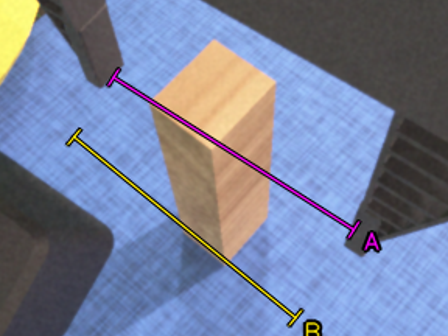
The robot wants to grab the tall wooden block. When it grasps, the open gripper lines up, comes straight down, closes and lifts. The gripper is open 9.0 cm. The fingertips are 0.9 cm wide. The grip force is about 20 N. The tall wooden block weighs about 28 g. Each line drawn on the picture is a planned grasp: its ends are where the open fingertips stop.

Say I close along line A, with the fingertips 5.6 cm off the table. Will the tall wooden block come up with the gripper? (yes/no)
yes
